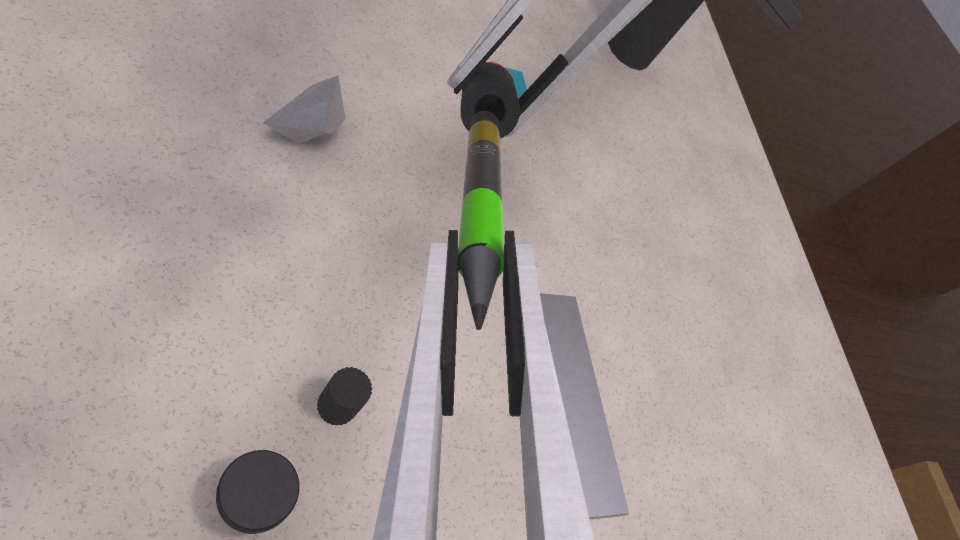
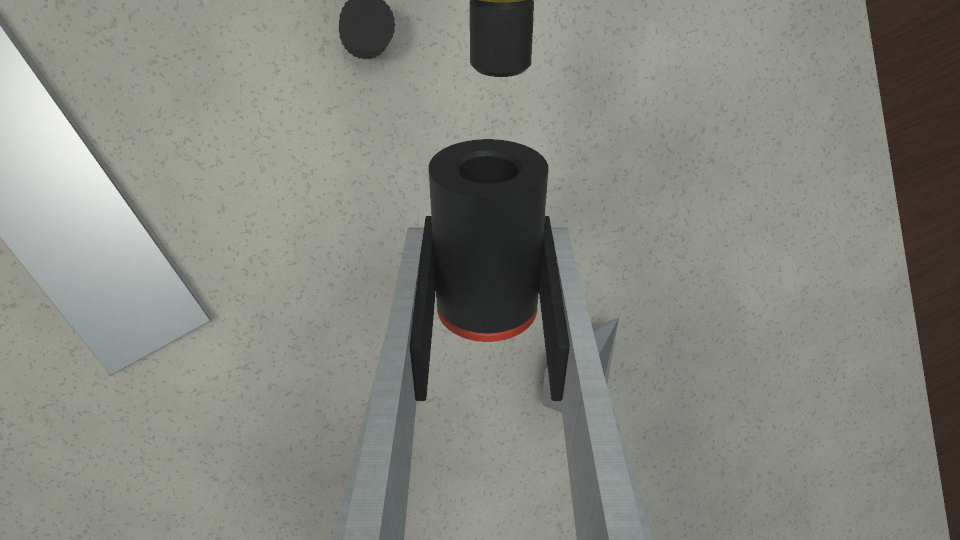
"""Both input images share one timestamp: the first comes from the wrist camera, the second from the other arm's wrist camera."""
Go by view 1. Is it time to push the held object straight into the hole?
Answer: No. Move the held object 0.2 cm right. Then push it straight in.
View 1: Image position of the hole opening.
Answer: [490, 111]
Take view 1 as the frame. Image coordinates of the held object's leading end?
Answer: [484, 124]
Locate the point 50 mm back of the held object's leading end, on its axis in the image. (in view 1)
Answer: [482, 182]
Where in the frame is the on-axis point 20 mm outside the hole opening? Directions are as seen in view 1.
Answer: [491, 127]
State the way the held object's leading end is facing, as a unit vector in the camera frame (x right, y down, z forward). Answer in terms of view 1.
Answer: [0.02, -0.52, 0.85]
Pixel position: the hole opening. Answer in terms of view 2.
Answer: [488, 166]
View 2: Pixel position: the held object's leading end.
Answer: [500, 68]
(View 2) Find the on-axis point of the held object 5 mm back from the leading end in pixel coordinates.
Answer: [501, 38]
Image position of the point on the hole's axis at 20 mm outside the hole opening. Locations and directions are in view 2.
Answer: [489, 57]
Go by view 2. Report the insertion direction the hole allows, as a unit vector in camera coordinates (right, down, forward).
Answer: [0.00, 0.78, 0.62]
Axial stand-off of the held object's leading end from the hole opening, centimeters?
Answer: 1.8 cm
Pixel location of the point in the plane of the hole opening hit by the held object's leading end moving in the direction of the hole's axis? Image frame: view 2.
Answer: [498, 162]
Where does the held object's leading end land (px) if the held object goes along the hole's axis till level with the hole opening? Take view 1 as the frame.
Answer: [484, 110]
